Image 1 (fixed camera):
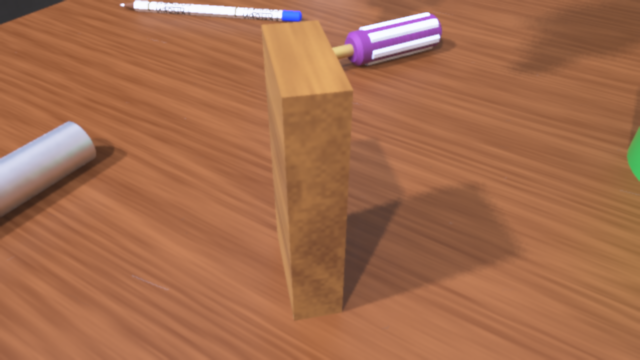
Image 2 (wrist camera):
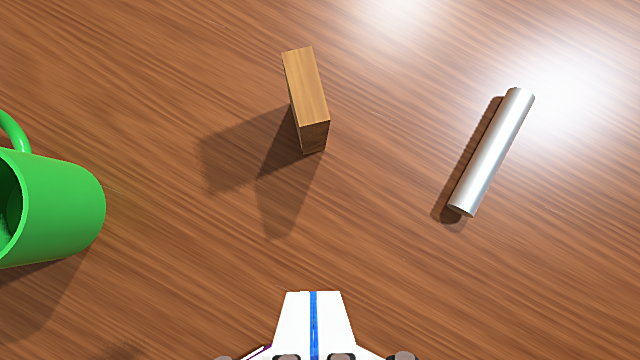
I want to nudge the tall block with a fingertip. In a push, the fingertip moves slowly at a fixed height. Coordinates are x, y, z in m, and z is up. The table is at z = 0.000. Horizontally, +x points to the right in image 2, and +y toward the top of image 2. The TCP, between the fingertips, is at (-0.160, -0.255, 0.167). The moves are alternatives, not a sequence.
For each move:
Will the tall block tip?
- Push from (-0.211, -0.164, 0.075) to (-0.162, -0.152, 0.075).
Yes
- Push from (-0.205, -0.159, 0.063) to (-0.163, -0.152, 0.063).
Yes
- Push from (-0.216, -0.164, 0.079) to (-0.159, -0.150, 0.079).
Yes
